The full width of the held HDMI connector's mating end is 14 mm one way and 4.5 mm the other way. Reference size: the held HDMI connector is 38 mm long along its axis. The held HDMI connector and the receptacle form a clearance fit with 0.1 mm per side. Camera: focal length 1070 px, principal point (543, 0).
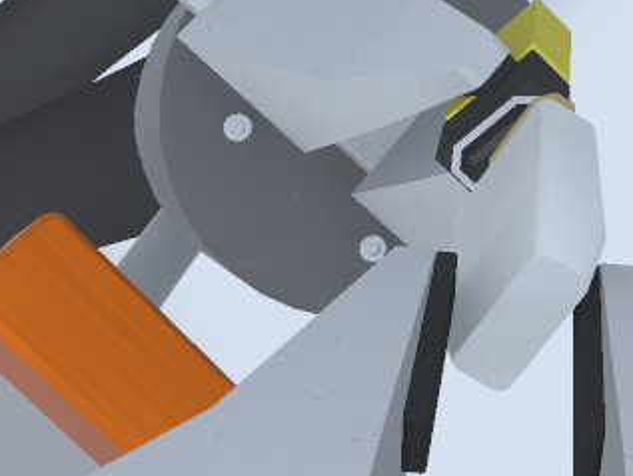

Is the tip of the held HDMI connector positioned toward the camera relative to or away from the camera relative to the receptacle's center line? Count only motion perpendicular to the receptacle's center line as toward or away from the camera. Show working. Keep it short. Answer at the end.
Tip at (527, 136), receptacle at (501, 139)
Gap along the axis ≈ 5.8 mm
Pushed straight in, it lands at (528, 115)
Its miss has a component of 26.6 px toward the camera
Scale that way ≈ 6.99 px/mm
Offset = 26.6 / 6.99 = 3.8 mm
Final answer: toward
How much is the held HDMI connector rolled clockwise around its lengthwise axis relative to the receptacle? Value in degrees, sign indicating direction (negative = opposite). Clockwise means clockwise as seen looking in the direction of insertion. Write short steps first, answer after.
Across its tip, its midline runs from (511, 127) to (542, 146)
Matched to the receptacle, that would run from (514, 124) to (539, 149)
So it's rolled about 13° counterclockwise
Final answer: -13
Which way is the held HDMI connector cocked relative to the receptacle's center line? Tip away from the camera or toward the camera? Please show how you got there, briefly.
If it were straight, the held HDMI connector would be seen about 28° from end-on
It's seen about 26° from end-on
Its back end leans 28 - 26 = 2° toward the camera, so its tip points away from the camera
Final answer: away
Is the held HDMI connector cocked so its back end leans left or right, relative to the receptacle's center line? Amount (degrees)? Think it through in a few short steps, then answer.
Tip at (527, 136)
30 mm back along its center line: (521, 275)
If it were straight, that would be at (514, 283)
The difference has a component of 6.4 px right
At about 10.41 px/mm, that's 6.4 / 10.41 = 0.6 mm
Its back end leans asin(0.6 / 30) = 1° that way, so its tip points left
Final answer: 1 deg right
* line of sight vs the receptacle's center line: 28 deg
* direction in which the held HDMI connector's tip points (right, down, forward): [0.00, -0.32, 0.95]
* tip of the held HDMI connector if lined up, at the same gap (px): (498, 161)
